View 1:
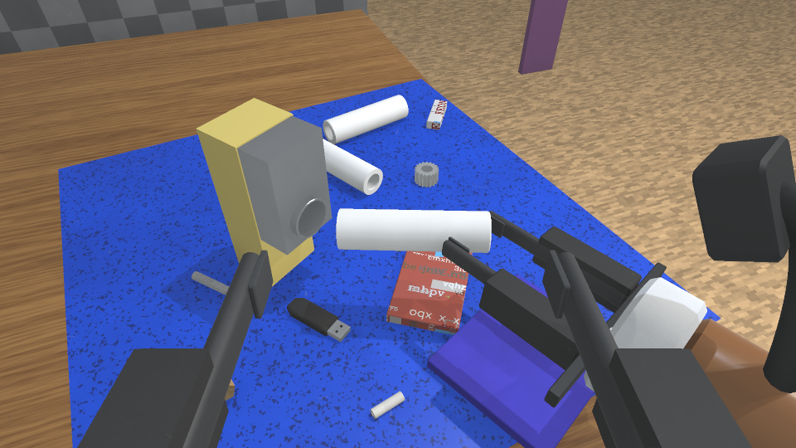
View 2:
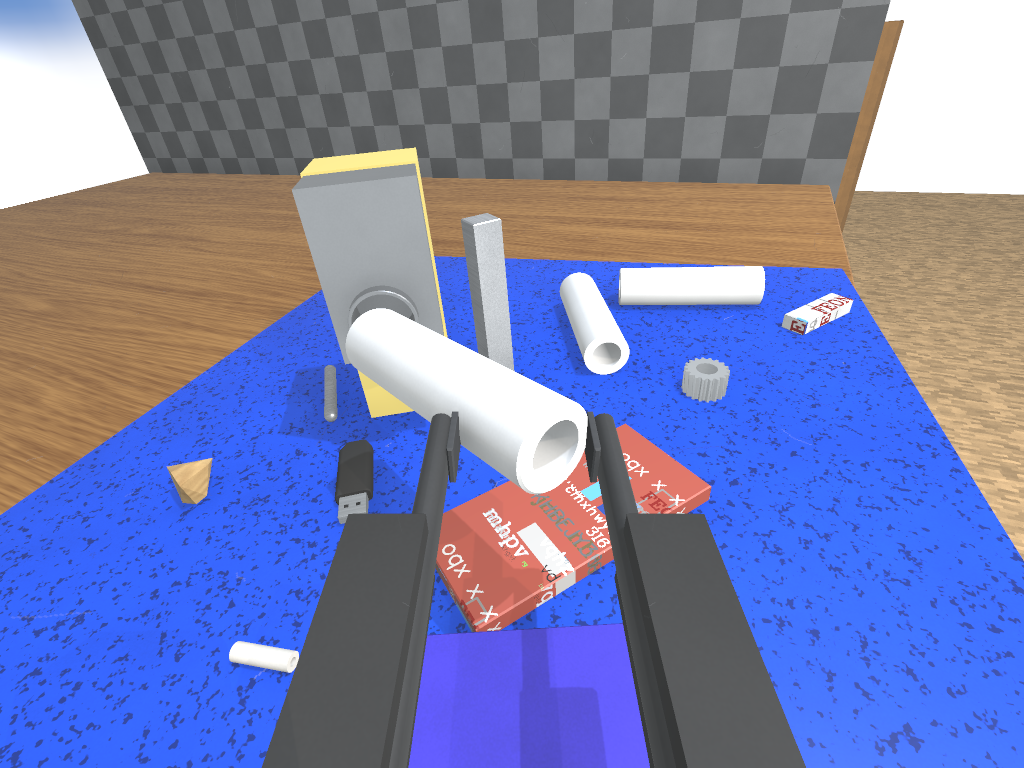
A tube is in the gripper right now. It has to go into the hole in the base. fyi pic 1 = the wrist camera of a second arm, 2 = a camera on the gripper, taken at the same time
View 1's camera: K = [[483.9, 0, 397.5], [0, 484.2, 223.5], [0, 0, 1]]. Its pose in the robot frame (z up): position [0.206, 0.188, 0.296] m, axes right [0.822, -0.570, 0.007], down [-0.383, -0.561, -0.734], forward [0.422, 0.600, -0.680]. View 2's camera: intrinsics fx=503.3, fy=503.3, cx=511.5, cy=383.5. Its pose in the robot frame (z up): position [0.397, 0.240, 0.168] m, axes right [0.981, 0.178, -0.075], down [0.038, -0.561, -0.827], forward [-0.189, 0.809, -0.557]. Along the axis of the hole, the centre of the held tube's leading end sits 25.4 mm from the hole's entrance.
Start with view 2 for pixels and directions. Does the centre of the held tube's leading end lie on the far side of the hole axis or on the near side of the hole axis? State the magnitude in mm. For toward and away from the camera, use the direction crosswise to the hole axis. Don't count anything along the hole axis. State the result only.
4.2 mm to the near side

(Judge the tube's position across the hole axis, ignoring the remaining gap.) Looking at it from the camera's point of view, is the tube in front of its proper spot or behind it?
front

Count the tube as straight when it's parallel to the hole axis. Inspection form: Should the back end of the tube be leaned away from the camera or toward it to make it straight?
The back end should be leaned 12° away from the camera.

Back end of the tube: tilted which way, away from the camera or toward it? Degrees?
Toward the camera, 12°

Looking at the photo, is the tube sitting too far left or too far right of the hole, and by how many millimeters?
Too far left, 1.4 mm

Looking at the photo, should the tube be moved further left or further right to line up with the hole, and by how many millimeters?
Further right, 1.4 mm

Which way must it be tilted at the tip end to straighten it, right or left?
right

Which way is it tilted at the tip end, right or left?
left

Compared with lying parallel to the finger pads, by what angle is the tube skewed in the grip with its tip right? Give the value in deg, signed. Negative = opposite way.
-41
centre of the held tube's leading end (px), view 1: (340, 229)
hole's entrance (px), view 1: (312, 218)
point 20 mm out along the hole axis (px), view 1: (334, 230)
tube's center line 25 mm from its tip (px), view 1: (377, 229)
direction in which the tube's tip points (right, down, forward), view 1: [-1.00, -0.02, 0.06]
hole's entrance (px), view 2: (383, 323)
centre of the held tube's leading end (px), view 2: (378, 341)
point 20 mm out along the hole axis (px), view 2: (381, 345)
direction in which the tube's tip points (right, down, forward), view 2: [-0.66, -0.35, 0.67]
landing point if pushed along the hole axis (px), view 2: (381, 314)
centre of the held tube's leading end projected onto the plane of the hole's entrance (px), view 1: (311, 214)
